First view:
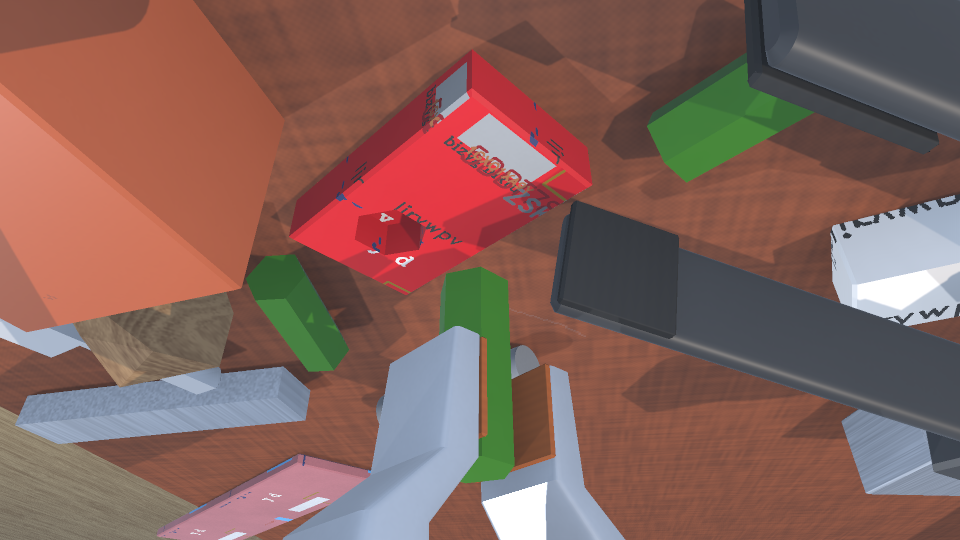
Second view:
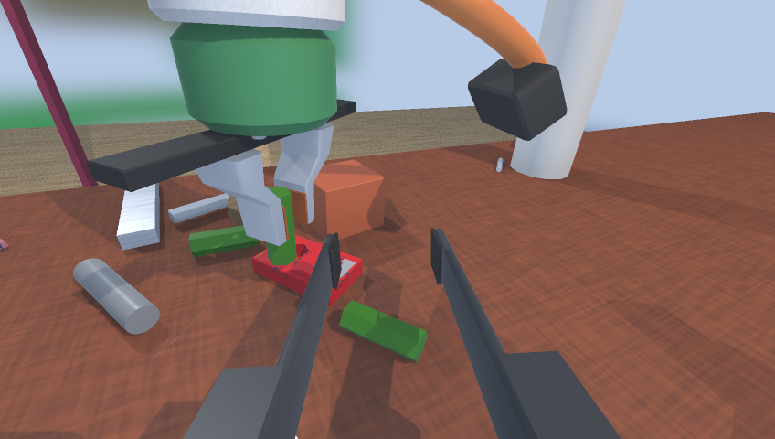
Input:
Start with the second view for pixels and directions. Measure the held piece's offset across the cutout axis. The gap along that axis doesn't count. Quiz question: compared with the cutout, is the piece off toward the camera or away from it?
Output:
Toward it
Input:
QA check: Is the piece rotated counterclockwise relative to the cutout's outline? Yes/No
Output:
Yes
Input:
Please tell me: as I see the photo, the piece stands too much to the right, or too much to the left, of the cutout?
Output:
Too much to the left
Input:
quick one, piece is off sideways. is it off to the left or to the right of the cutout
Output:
to the left
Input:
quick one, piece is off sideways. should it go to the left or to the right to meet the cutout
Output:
to the right
